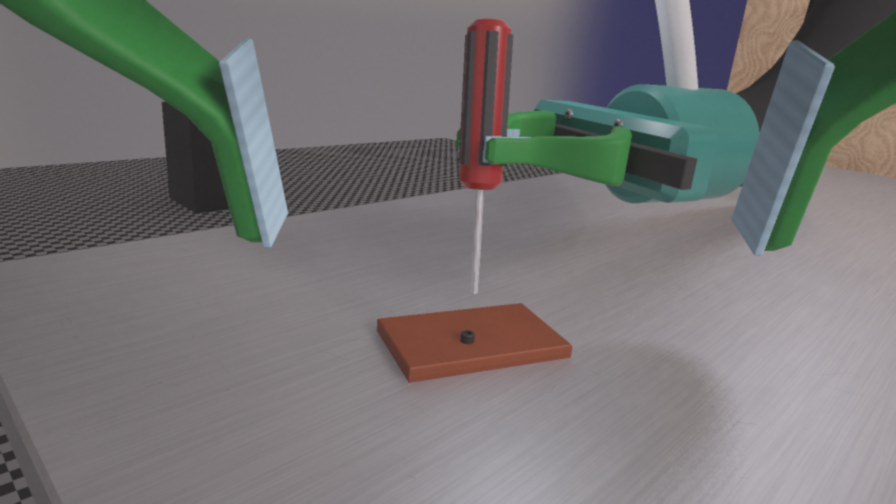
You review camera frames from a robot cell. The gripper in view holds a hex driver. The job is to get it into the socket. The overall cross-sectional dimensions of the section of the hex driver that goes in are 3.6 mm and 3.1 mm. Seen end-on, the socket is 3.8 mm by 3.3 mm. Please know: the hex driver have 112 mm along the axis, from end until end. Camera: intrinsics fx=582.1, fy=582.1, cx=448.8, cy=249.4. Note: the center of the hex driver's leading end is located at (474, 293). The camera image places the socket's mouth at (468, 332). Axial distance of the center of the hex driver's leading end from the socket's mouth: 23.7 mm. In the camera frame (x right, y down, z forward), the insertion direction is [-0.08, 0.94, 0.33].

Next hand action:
Swing the hex driver's tail end 2° right and 8° closer to the camera, pivoting on its tip. Roll it 4° clockwise, as seen from its tail end. Shift the hex driver 0.9 mm left and 8.4 mm farther from the camera. Then guide it straight in.
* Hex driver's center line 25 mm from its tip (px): (477, 236)
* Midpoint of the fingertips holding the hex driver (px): (471, 144)
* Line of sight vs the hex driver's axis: 75°
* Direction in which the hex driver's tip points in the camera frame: [-0.05, 0.98, 0.19]
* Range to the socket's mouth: 27.3 cm
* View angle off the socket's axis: 63°
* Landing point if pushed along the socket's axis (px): (469, 341)
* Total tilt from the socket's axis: 8°
